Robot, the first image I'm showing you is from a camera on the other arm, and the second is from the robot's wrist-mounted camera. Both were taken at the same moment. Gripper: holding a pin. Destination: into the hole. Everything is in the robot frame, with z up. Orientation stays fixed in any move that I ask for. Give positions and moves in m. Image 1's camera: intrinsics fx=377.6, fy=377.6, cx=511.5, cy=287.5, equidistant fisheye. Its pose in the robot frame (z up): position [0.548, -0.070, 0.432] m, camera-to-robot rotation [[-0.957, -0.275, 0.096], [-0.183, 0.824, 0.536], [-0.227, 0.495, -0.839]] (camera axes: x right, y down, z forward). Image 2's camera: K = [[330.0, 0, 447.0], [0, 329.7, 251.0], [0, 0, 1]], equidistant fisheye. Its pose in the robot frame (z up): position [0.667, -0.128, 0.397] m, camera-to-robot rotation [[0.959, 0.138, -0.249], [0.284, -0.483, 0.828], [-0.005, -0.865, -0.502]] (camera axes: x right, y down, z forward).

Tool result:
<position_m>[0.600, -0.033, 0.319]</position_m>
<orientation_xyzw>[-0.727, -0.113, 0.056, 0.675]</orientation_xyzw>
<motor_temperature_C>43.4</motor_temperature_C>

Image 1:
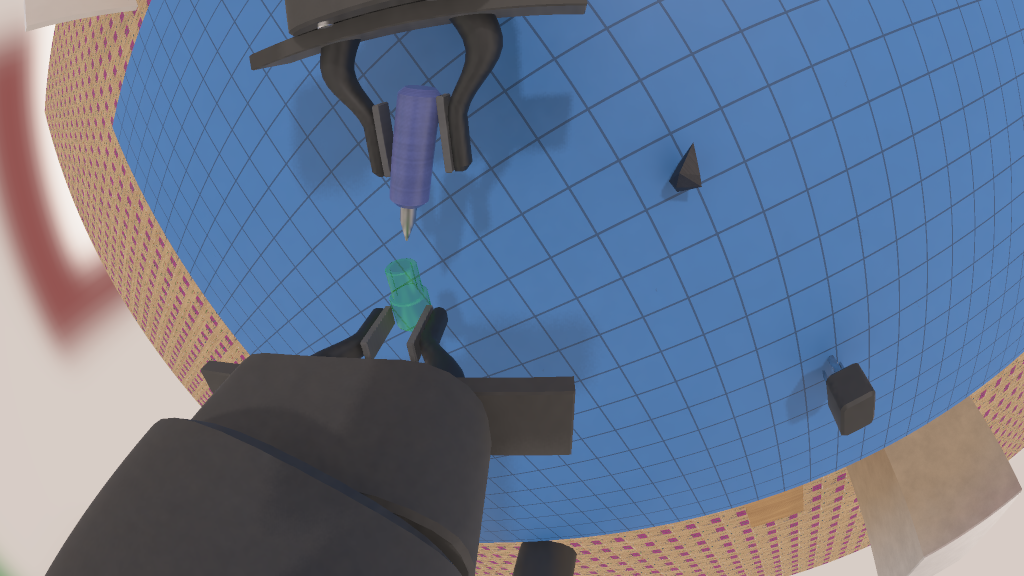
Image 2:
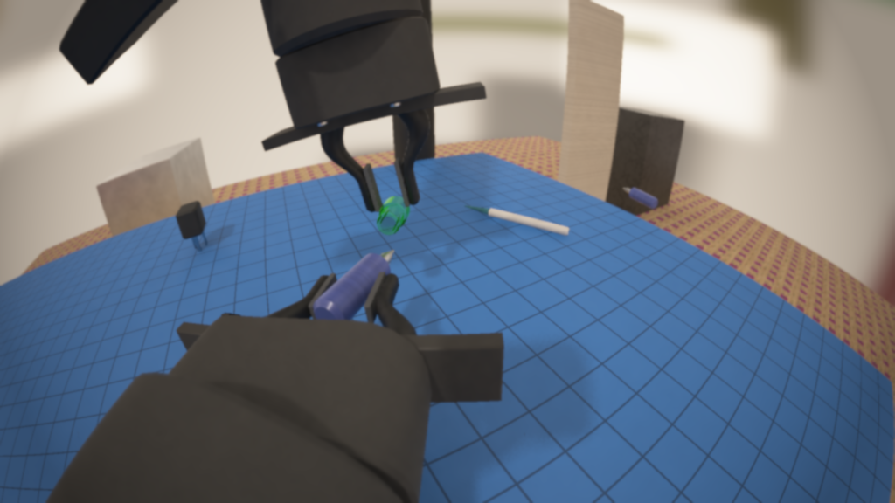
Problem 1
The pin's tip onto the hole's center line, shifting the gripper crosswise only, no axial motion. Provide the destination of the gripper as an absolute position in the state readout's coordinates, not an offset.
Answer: [0.597, -0.033, 0.331]

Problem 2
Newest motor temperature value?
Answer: 43.4 C
